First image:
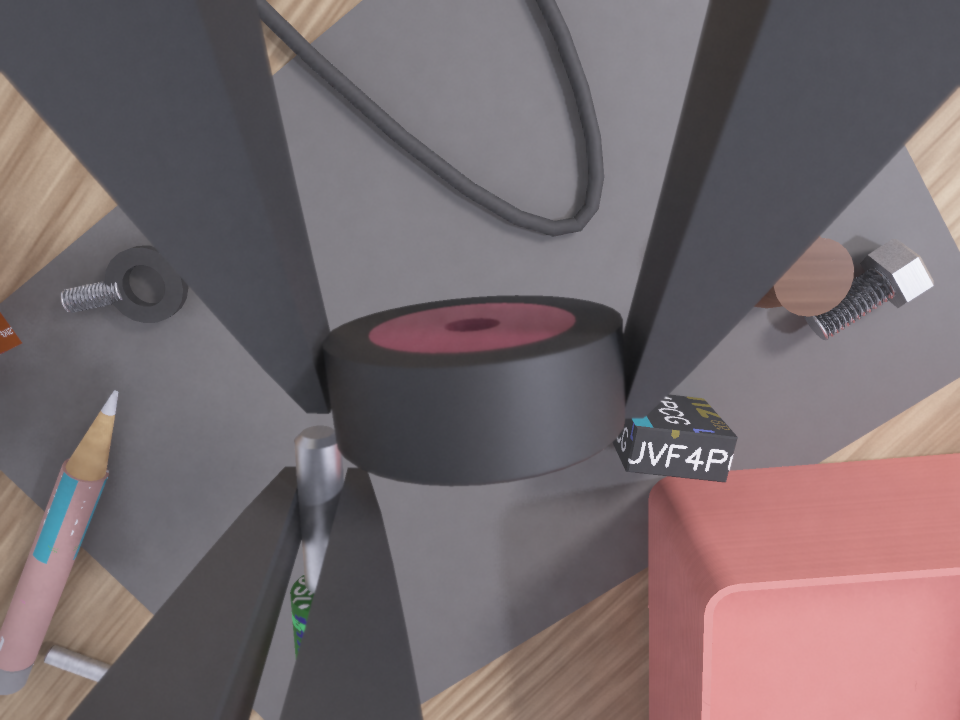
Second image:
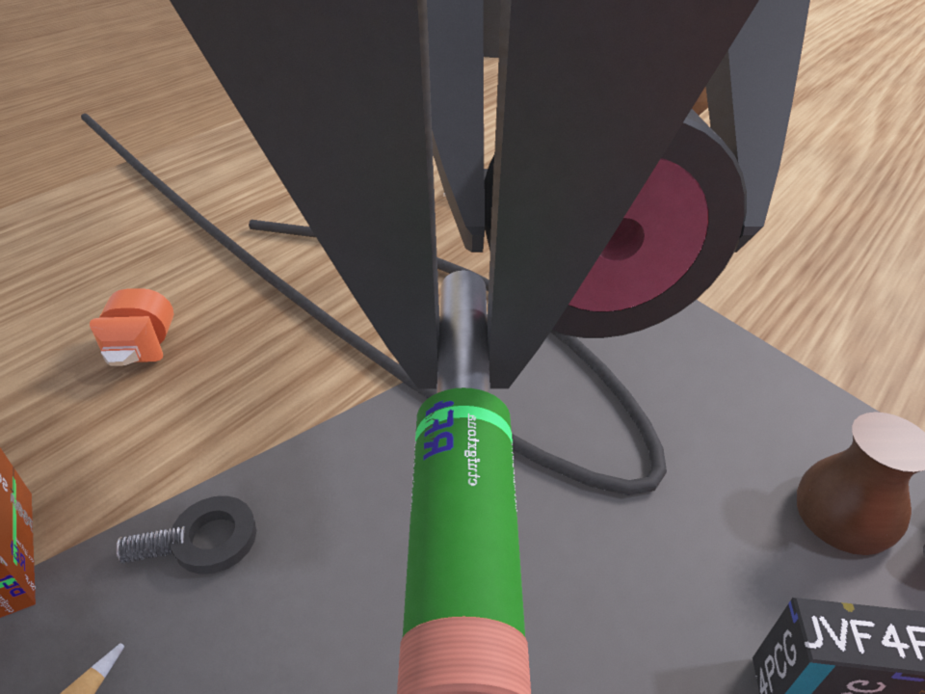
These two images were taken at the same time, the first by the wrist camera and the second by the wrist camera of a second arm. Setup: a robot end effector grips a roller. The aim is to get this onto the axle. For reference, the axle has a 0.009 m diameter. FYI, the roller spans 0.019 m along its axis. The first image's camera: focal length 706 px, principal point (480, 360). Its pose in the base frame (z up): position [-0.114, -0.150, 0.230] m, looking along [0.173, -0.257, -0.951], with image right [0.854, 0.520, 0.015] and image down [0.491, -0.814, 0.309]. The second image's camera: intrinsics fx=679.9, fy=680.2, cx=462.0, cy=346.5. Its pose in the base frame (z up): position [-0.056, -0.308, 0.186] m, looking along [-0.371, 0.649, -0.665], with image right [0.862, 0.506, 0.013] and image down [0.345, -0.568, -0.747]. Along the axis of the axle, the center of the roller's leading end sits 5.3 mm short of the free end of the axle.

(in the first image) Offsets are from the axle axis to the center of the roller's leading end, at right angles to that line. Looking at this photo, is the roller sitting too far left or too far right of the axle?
It's sitting too far right.
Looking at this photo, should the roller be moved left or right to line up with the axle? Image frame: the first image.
It should be moved left.
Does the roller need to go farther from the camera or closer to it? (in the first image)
Farther from the camera, by 10.7 mm.
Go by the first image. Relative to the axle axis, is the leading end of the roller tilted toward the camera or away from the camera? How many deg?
Toward, 4 degrees
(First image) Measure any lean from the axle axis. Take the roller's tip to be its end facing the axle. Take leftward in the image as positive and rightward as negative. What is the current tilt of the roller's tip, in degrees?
-5°
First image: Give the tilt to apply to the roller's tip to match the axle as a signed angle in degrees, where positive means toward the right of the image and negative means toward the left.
-5°
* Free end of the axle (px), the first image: (317, 432)
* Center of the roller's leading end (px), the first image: (480, 424)
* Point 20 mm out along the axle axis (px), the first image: (311, 332)
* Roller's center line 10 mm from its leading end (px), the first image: (475, 371)
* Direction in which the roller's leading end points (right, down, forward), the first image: [0.08, 0.96, 0.27]
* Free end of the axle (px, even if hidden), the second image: (463, 284)
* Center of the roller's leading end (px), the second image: (619, 240)
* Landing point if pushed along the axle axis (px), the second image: (624, 255)
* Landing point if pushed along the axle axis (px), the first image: (479, 450)
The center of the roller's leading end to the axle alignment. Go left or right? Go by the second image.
Left
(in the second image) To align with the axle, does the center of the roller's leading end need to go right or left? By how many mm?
Left, 32.0 mm
